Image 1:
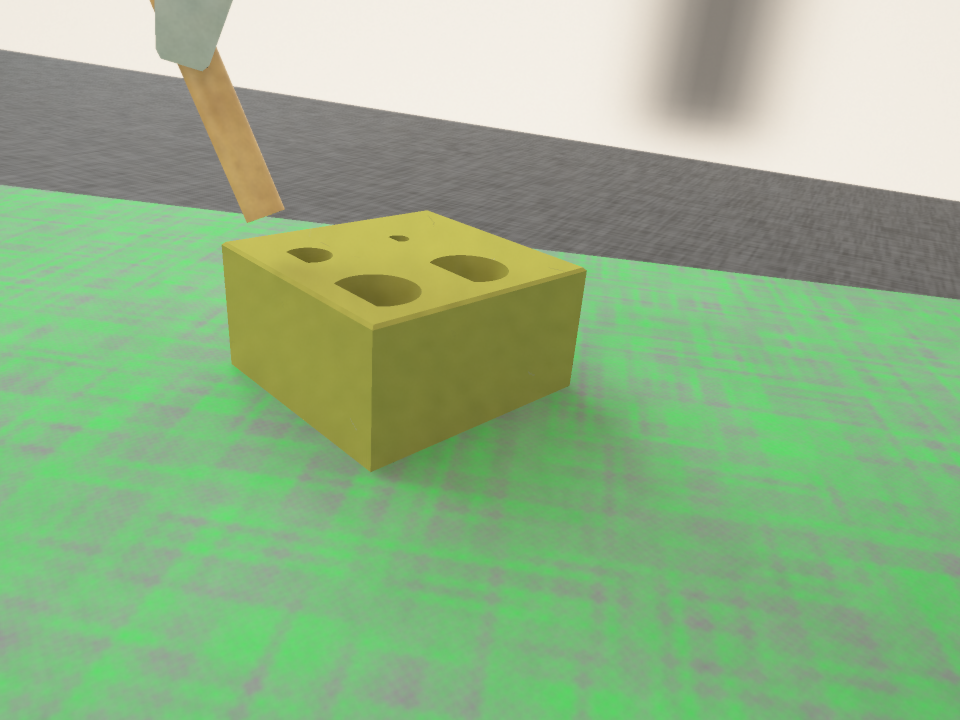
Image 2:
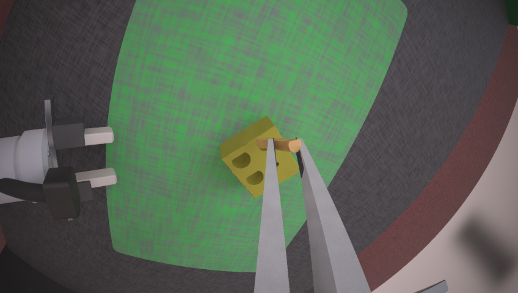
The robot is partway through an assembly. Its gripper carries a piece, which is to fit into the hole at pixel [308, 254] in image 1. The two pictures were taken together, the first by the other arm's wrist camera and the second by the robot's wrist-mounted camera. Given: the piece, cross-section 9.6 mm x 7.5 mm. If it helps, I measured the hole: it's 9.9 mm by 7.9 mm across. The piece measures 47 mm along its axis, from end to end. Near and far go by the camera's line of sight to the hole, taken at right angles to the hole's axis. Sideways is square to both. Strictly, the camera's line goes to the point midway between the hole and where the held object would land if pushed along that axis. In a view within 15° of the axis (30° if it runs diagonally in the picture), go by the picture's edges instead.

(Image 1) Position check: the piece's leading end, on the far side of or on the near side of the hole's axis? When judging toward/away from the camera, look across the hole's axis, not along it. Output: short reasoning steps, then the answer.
Image 1: tip at [261, 217], hole at [308, 254]
Image 2: tip at [260, 141], hole at [264, 145]
Let g be the gap along the axis, d the offset away from image 1's camera, and s the offset to the right in image 1
s ≈ -8.9 mm
In image 1 it looks 7.1 mm out along the axis: 0.95 g + 0.31 d + 0.01 s = 7.1
In image 2 it looks -0.8 mm across the axis (right is positive): 0.91 d - 0.42 s = -0.8
Solving: g = 9.2 mm, d = -5.0 mm
=> Near side
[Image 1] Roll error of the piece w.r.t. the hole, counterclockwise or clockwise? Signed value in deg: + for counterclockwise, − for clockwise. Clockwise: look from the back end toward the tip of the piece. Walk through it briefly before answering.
Across its tip, its midline runs from [242, 224] to [279, 211]
Matched to the hole, that would run from [244, 223] to [278, 211]
So it's rolled about 27° clockwise
=> -27
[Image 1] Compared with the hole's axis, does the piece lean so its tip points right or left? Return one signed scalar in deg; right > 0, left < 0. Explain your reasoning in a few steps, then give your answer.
Tip at [261, 217]
20 mm back along its center line: [217, 115]
If it were straight, that would be at [255, 109]
The difference has a component of 40.2 px left
At about 5.72 px/mm, that's 40.2 / 5.72 = 7.0 mm
Its back end leans asin(7.0 / 20) = 20° that way, so its tip points right
=> 20
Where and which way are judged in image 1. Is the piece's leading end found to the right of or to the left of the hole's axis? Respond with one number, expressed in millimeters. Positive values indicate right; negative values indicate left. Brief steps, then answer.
Tip at [261, 217], hole at [308, 254]
Gap along the axis ≈ 9.2 mm
Pushed straight in, it lands at [264, 263]
Its miss has a component of 44.9 px left
Scale that way ≈ 5.07 px/mm
Offset = 44.9 / 5.07 = 8.9 mm
=> -8.9
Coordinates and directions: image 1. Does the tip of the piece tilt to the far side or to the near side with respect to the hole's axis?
Near side
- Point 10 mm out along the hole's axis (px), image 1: [307, 207]
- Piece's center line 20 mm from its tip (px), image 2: [273, 142]
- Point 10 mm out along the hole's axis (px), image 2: [267, 151]
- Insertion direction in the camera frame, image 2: [-0.21, -0.44, 0.87]
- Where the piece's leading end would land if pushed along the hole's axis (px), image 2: [258, 137]
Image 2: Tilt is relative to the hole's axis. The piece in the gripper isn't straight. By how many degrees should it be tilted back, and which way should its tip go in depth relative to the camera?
13°, tip toward the camera
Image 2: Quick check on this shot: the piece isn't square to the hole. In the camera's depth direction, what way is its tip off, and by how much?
Away from the camera, 13°
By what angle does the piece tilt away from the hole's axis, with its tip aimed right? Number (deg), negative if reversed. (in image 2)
-22
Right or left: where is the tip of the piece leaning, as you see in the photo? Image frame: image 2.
left
